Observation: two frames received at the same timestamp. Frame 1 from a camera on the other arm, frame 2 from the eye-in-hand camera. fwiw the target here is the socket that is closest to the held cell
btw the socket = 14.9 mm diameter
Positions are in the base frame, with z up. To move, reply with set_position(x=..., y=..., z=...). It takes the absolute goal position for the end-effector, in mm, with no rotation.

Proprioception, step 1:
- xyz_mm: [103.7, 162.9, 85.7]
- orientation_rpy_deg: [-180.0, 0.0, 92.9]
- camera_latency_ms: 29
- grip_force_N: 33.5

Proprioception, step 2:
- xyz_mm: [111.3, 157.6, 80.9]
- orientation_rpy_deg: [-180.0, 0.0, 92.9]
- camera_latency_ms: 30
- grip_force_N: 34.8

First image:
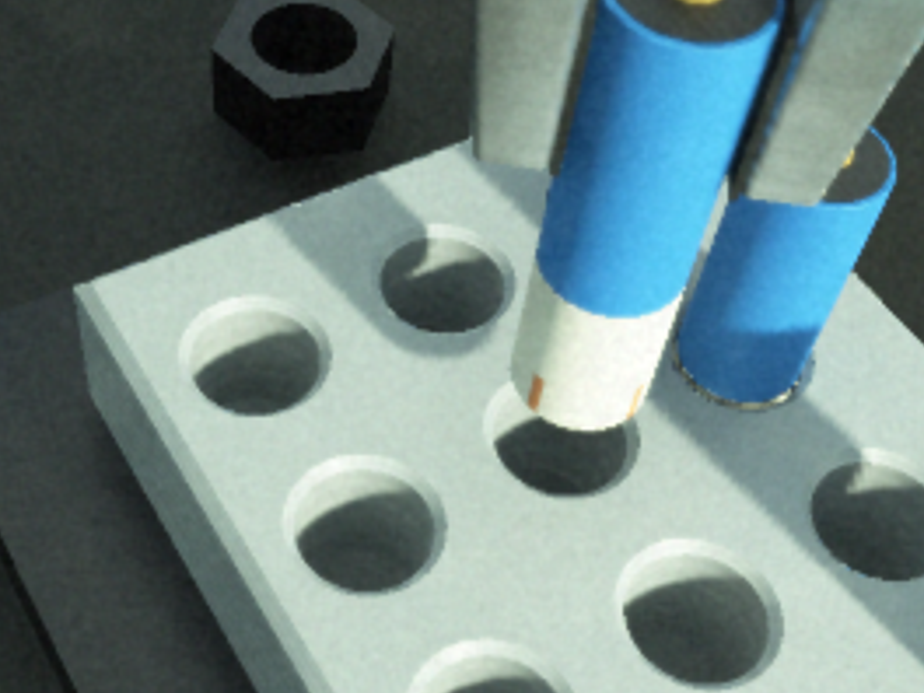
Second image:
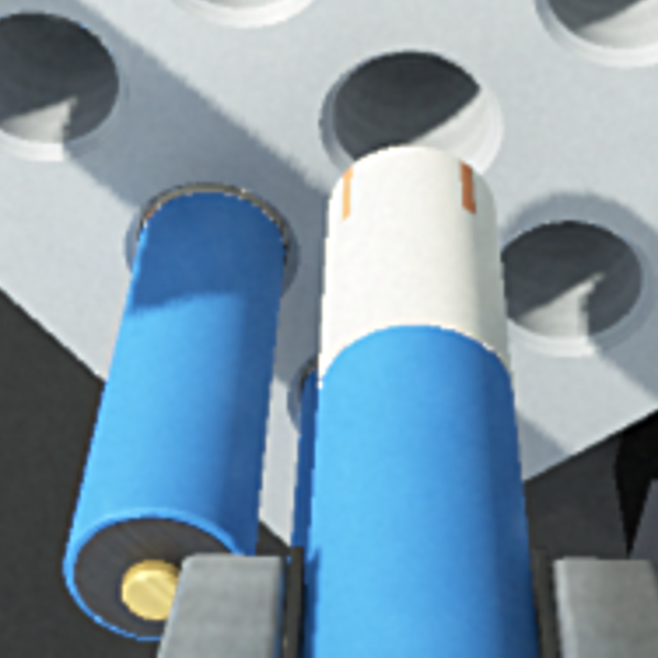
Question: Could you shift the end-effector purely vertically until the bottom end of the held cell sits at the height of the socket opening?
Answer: set_position(x=111.3, y=157.6, z=70.4)
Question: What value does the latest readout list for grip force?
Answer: 34.8 N
